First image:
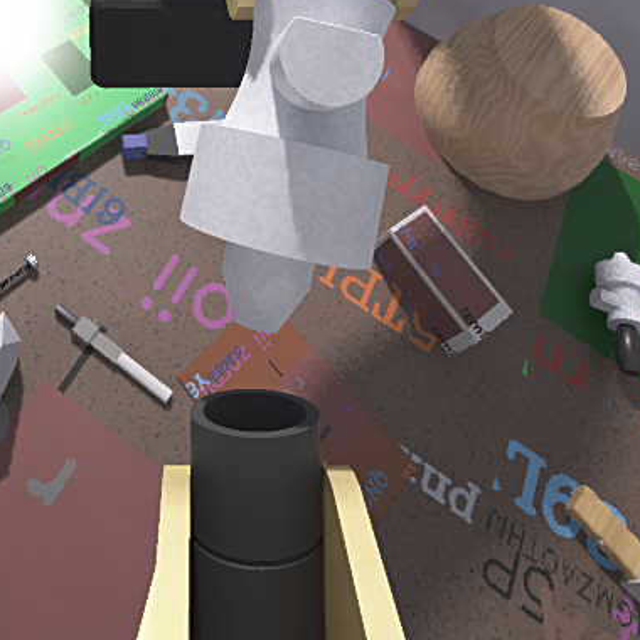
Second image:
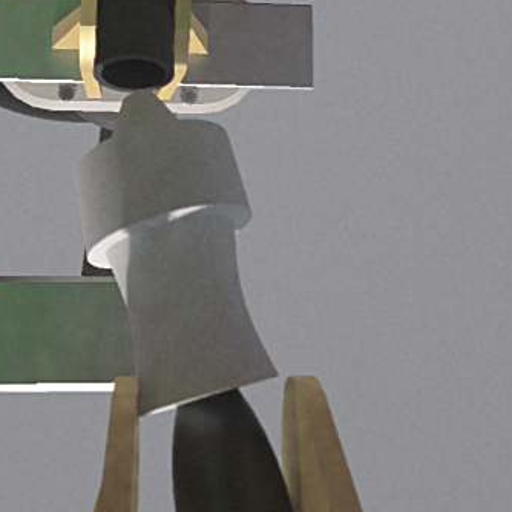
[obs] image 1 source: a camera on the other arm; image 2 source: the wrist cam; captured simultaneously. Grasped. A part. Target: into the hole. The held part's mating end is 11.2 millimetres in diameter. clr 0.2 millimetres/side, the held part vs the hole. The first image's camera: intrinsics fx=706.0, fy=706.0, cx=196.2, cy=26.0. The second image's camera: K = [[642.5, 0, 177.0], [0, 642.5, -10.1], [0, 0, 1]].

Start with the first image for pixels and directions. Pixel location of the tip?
x=255, y=325

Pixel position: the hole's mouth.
x=254, y=411

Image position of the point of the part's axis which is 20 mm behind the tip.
x=288, y=163

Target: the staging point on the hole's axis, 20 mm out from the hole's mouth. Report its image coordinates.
x=252, y=226

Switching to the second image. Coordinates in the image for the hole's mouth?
x=133, y=74

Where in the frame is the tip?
x=138, y=98

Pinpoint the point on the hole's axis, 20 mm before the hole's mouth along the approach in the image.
x=130, y=187

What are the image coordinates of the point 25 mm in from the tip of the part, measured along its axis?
x=175, y=257

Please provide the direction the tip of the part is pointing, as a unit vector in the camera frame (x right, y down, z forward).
[-0.24, -0.80, 0.55]

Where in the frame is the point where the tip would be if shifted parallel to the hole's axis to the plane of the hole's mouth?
x=139, y=57

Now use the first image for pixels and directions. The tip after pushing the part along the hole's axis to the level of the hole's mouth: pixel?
x=256, y=391

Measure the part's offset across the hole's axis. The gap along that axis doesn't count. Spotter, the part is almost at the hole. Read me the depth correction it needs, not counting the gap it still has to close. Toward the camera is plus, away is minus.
+6.4 mm

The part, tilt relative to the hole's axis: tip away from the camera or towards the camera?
towards

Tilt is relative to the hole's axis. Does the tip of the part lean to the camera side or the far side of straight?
It leans to the camera side, by 2°.

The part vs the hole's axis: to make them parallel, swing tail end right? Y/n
no

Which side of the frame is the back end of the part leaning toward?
Right

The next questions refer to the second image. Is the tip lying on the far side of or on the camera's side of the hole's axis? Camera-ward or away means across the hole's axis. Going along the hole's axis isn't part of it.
camera's side

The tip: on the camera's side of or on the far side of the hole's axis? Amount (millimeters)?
6.3 mm to the camera's side
